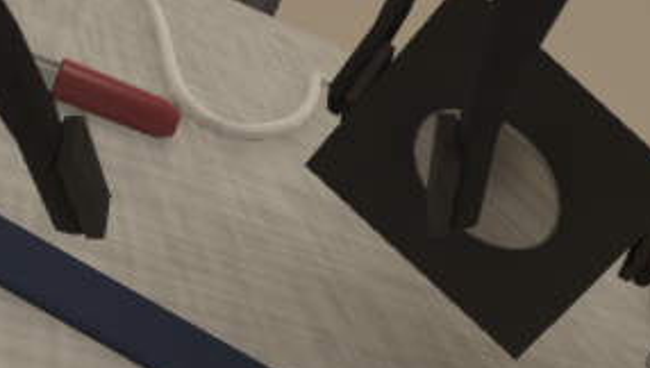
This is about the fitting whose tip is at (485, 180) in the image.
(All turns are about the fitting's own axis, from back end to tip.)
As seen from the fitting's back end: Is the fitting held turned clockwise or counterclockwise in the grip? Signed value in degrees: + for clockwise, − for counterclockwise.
-13

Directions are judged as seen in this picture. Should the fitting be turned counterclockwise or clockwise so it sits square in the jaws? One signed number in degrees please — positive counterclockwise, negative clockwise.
13

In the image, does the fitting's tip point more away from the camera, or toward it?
Toward
